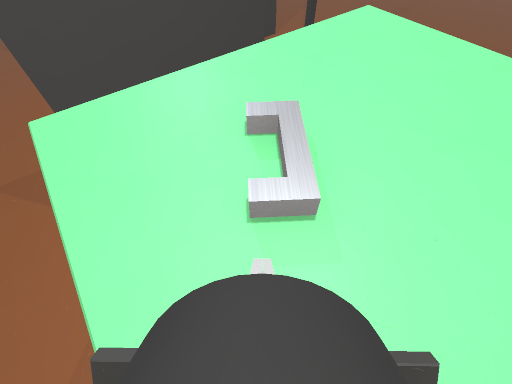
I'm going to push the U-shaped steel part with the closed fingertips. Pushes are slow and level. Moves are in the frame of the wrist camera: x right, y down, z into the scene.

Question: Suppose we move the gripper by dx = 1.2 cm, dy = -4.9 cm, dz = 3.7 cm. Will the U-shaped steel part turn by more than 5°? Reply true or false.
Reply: false
